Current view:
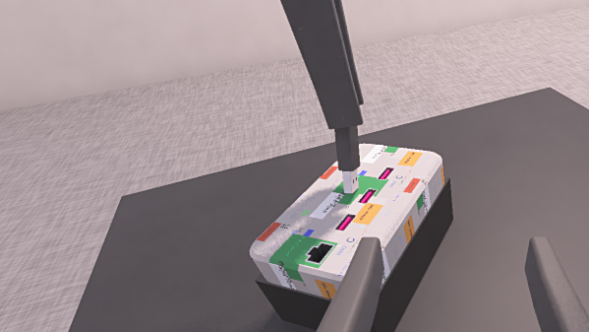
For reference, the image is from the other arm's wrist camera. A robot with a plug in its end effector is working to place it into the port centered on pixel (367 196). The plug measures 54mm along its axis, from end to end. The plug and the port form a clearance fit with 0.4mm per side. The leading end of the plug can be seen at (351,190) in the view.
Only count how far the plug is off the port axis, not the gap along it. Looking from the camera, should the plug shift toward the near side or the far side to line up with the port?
Near side
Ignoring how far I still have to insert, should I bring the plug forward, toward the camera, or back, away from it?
I should bring it forward.
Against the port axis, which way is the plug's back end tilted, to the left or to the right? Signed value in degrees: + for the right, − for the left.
12
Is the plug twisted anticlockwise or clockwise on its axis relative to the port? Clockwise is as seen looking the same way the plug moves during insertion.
anticlockwise
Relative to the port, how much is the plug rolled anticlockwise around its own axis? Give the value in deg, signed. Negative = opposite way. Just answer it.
17
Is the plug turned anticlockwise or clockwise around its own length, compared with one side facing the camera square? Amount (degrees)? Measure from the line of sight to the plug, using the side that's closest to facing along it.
clockwise, 18°
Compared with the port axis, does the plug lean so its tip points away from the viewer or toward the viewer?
toward
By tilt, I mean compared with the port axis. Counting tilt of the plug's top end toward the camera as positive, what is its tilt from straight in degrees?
-17°
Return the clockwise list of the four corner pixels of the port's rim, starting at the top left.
(368,188), (377,190), (365,203), (357,202)
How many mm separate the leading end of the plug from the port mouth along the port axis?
2 mm
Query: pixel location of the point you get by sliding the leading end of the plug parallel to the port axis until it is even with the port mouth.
(352,193)
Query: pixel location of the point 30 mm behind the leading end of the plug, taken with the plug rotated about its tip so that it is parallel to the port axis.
(335,139)
